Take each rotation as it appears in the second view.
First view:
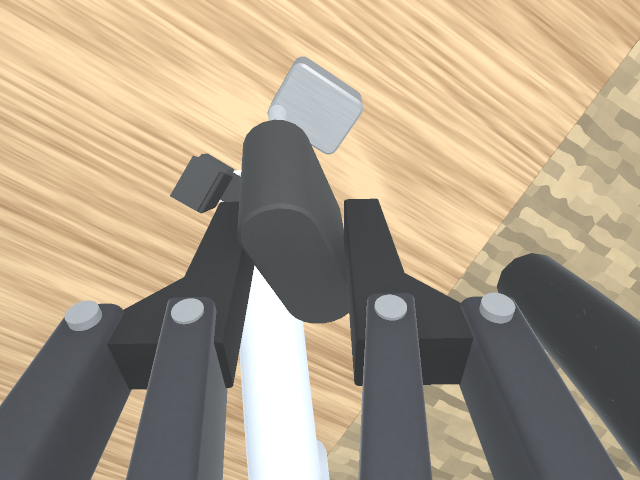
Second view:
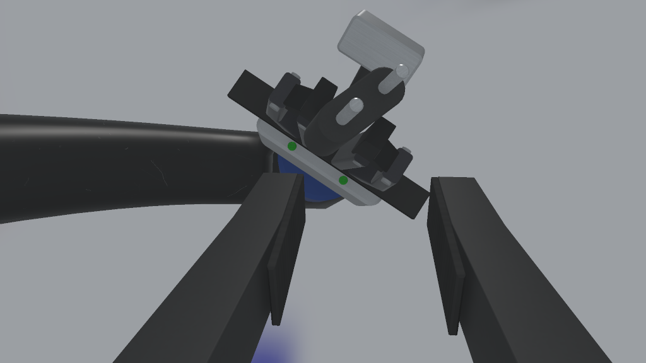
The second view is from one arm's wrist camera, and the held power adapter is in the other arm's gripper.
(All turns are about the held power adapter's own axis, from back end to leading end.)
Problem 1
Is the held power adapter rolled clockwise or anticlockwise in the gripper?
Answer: Clockwise
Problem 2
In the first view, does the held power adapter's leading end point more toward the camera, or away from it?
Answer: Away
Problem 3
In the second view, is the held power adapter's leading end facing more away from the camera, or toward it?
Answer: Toward
